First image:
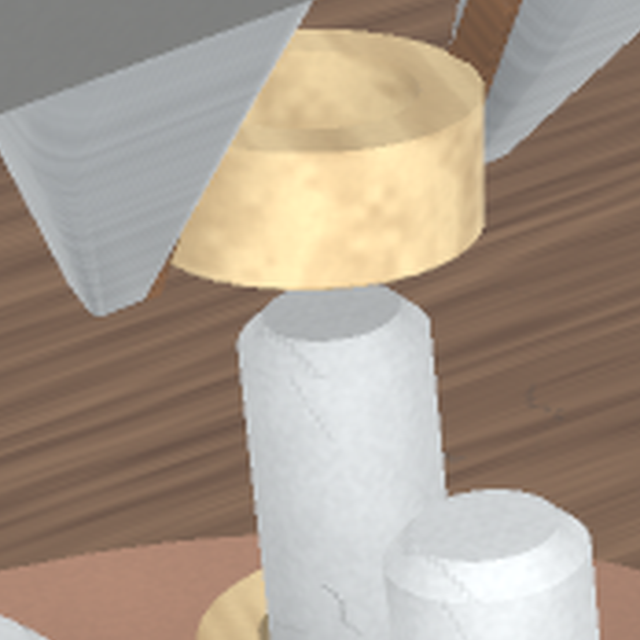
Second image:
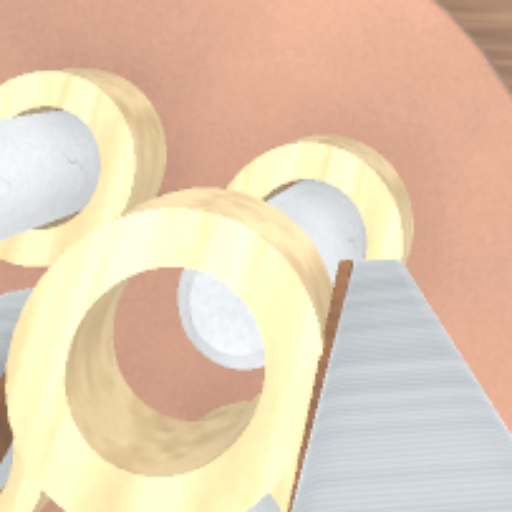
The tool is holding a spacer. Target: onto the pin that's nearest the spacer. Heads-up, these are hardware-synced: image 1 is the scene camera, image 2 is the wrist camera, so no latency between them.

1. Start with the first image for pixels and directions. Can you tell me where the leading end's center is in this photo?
(311, 224)
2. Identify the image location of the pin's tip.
(331, 310)
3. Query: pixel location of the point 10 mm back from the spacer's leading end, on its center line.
(309, 95)
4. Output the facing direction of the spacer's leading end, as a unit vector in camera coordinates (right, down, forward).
[-0.03, 0.95, 0.33]
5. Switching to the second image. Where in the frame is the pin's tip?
(239, 301)
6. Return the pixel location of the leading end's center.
(200, 328)
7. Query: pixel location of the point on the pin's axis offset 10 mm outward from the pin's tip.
(202, 333)
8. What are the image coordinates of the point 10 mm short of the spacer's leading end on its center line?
(167, 368)
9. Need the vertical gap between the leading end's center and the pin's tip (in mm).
7
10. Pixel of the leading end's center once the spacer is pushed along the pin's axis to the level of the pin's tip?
(228, 304)
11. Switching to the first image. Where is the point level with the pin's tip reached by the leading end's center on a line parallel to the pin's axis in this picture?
(320, 316)
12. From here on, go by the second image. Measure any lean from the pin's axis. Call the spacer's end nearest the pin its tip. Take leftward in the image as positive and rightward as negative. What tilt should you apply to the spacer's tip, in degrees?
-6°
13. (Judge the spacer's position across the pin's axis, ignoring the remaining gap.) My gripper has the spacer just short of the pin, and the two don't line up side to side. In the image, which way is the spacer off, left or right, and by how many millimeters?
Left, 1 mm
